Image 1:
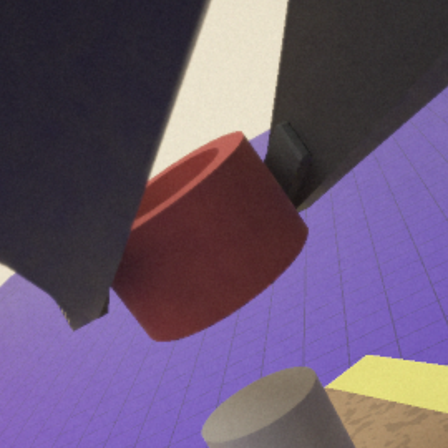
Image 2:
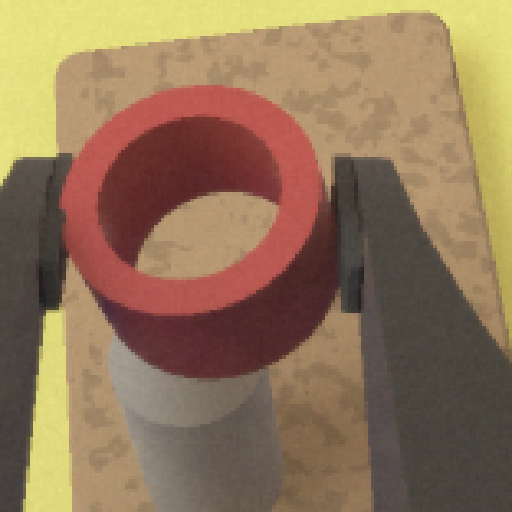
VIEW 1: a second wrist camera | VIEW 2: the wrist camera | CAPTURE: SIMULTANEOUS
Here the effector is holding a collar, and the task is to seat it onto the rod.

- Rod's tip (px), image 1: [258, 403]
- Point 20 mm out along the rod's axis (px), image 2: [161, 255]
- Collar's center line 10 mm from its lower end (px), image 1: [180, 215]
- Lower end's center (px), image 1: [228, 281]
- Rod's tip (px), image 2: [186, 355]
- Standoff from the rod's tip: 14 mm
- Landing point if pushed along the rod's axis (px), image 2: [234, 339]
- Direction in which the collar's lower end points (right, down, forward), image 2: [0.20, 0.52, 0.83]
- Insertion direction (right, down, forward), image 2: [0.09, 0.56, 0.82]
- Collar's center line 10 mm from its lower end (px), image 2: [198, 217]
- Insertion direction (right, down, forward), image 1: [0.52, 0.81, 0.27]

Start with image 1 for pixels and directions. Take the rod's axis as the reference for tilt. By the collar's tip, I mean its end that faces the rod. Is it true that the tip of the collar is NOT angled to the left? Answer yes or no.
yes

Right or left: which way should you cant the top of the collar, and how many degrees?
Right, 5.3 degrees
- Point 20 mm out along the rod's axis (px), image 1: [175, 263]

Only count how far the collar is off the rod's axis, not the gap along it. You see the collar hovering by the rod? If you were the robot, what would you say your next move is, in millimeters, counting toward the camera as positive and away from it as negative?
+3 mm

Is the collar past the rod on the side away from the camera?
Yes

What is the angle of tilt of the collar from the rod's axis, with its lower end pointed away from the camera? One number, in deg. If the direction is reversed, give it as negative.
3.9

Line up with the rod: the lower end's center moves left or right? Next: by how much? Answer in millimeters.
Left, 4 mm

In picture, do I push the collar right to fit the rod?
No
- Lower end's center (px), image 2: [220, 268]
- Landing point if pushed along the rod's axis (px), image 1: [284, 379]

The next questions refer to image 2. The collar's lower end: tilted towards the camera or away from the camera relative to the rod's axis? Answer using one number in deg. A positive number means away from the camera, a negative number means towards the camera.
1.2
